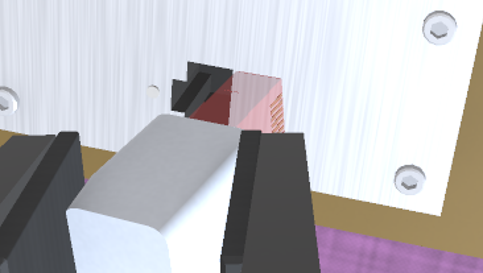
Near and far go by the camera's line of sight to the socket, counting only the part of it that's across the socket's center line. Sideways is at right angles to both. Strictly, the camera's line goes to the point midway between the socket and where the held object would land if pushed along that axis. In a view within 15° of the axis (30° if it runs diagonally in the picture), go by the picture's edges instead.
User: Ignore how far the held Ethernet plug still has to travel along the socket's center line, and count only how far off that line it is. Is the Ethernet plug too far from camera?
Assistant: No

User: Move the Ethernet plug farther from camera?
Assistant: Yes

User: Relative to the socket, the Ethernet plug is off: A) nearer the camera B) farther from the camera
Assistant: A

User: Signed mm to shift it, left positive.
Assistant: 7 mm

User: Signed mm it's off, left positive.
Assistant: -7 mm

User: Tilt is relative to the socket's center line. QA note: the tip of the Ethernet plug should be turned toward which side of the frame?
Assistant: Left

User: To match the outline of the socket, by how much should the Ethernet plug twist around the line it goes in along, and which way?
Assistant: Clockwise, 8°.

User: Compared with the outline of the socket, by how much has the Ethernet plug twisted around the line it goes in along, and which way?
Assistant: Anticlockwise, 8°.

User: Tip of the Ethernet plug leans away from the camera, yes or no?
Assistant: No

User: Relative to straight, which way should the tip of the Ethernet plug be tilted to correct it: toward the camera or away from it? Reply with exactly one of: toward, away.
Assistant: away
